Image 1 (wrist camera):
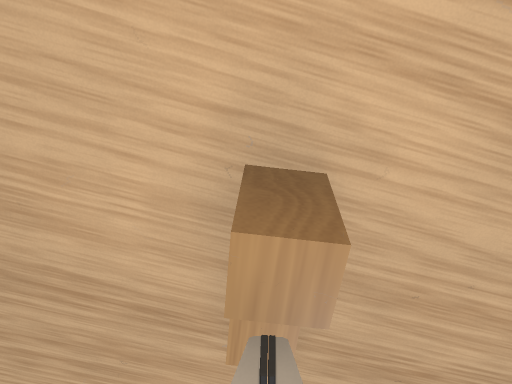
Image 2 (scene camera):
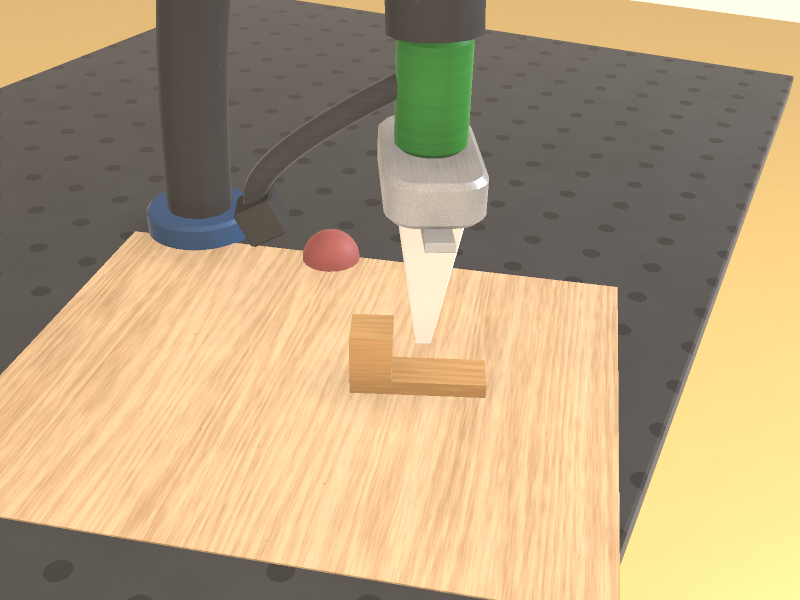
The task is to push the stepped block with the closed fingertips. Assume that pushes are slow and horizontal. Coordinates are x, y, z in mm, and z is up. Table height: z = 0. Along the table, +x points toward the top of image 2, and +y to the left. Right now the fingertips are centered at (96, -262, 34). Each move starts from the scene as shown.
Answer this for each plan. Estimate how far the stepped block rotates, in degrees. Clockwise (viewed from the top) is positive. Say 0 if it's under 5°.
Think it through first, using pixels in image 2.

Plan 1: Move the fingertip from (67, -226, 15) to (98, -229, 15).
Center of mass: (394, 361)
Path: (365, 390) to (371, 361)
Looking along the push, its line passes 15 mm left of the center of mass.
Pushing on the left turns it clockwise.
Answer: 27

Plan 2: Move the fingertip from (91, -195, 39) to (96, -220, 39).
Center of mass: (394, 361)
Path: (318, 335) to (357, 332)
Looking along the push, its line passes 3 mm left of the center of mass.
That leaves almost no lever to turn it.
Answer: 0
